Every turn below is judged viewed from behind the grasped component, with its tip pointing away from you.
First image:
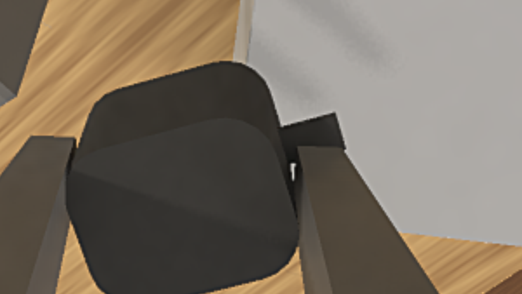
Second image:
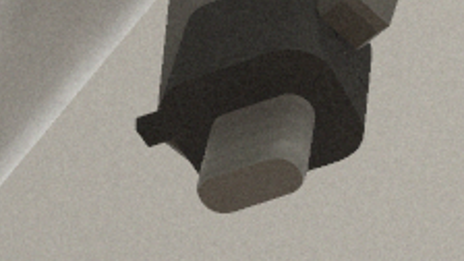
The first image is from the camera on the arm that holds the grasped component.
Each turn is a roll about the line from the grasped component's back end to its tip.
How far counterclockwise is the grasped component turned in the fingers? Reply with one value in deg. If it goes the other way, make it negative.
+19
